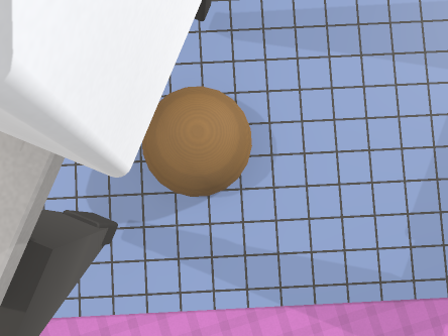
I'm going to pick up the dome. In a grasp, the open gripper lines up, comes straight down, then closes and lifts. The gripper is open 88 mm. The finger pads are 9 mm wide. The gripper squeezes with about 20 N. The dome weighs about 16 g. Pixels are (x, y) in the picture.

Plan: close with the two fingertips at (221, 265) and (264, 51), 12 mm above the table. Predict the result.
It slips out as the fingers close.
